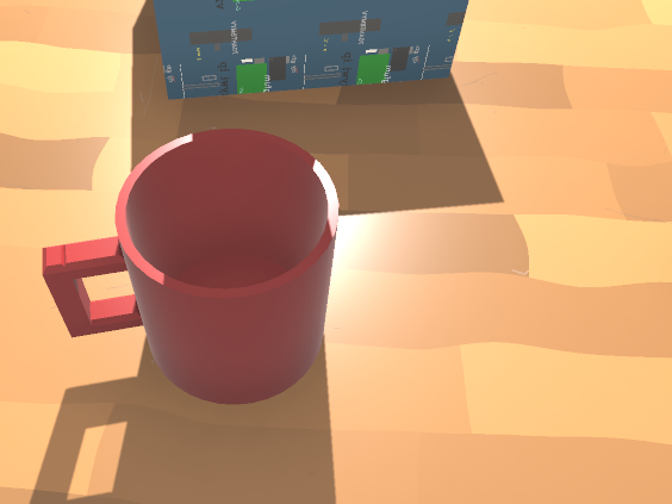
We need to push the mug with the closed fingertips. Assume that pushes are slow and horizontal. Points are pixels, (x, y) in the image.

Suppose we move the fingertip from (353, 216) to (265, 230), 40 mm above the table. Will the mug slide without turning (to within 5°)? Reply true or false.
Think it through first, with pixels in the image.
In the image, it goes mostly left.
The center of mass is at (216, 283). Projected to the push's height, it's at (215, 270).
The push's line passes above the center of mass.
Pushing left, above the center of mass, turns it counterclockwise.
Answer: false
